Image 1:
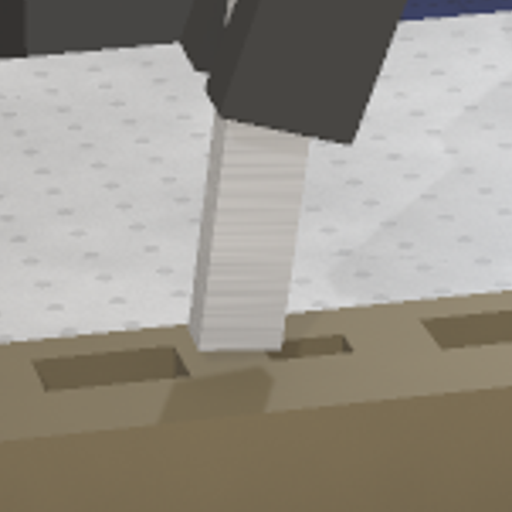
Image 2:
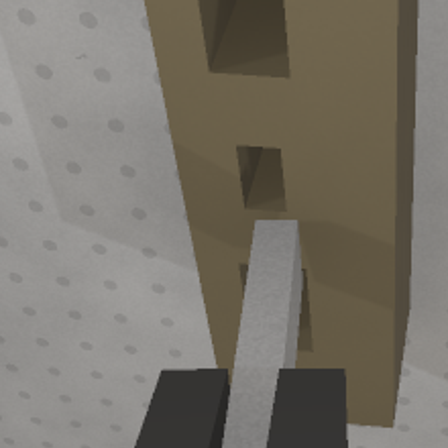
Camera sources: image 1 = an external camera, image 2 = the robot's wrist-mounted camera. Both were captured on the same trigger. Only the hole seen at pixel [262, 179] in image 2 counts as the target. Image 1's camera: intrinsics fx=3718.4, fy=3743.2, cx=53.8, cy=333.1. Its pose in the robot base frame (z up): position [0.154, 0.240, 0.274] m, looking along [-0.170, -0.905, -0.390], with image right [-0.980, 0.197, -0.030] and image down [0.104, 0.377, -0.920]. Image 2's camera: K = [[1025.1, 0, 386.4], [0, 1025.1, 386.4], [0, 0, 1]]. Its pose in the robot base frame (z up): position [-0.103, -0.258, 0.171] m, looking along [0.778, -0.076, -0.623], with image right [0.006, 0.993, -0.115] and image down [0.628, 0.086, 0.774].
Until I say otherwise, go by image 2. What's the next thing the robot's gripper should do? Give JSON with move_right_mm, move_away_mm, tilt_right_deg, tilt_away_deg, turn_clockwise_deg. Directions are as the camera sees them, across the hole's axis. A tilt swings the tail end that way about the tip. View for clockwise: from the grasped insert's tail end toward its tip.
{"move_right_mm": -6.2, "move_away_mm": -11.4, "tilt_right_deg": -5, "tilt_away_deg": 7, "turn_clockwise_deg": 1}

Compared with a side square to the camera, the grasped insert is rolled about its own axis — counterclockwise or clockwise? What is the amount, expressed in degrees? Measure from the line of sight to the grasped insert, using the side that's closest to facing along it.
Counterclockwise, 10 degrees
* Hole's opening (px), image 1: (307, 347)
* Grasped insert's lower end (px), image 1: (234, 339)
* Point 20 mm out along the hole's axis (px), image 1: (306, 231)
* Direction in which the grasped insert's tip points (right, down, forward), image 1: [-0.09, 0.88, 0.47]
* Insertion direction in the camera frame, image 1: [0.03, 0.92, 0.39]
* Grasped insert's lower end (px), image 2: (279, 251)
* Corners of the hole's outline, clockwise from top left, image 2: (235, 145), (280, 148), (286, 212), (244, 208)
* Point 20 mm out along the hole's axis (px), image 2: (238, 261)
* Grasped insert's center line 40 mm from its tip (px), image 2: (260, 415)
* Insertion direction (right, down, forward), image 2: [0.11, -0.77, 0.62]
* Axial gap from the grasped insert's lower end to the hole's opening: 4.0 mm
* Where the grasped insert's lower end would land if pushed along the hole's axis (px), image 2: (283, 235)
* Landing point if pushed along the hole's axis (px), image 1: (234, 362)

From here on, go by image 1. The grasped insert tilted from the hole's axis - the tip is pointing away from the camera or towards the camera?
Away

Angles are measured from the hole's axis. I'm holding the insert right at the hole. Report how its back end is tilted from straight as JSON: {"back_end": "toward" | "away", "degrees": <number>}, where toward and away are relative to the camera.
{"back_end": "toward", "degrees": 5}
